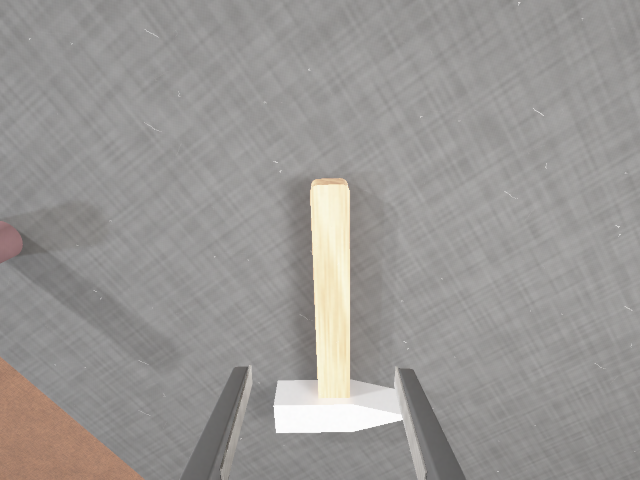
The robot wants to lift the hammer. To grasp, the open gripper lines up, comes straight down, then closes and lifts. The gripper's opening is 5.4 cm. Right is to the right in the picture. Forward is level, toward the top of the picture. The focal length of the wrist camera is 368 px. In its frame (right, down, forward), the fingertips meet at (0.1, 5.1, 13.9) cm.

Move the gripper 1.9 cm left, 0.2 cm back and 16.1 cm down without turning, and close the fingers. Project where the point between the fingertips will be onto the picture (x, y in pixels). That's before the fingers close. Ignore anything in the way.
(299, 236)

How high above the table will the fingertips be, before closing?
1.4 cm

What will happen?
A finger hits the hammer on the way in.
